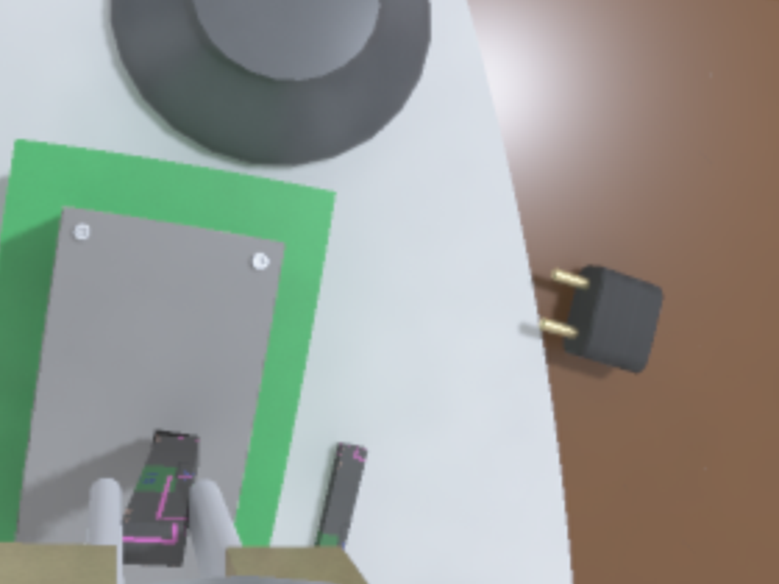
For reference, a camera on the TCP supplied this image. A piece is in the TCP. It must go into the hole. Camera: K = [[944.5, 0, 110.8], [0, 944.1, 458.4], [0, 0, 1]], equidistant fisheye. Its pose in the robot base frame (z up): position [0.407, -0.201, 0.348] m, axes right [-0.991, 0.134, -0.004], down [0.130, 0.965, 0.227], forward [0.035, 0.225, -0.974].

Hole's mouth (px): [174, 449]
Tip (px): [177, 450]
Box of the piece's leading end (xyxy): [156, 435, 199, 466]
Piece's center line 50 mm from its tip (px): [163, 503]
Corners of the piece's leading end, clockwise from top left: [157, 435], [199, 437], [198, 466], [156, 464]
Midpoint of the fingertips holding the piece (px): [154, 507]
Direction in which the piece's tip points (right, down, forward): [0.12, -0.20, 0.97]
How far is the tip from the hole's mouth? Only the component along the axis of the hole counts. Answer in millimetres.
Unclear from nearly end-on: roughly 0 to 13 mm. A look from the side would settle it.
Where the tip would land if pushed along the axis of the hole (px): [175, 444]
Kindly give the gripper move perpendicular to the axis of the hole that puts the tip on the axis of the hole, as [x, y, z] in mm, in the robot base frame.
[0.4, 1.3, 0.0]
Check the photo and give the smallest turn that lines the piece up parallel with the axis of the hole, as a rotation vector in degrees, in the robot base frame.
[-2, -7, 0]
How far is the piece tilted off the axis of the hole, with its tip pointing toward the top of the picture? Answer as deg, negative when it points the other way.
-1
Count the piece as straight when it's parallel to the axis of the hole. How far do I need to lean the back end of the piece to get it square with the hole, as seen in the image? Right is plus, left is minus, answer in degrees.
7°
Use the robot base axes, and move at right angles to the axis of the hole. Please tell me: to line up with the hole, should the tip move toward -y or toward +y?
+y
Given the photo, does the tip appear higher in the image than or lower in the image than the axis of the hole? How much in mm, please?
Higher, 1 mm
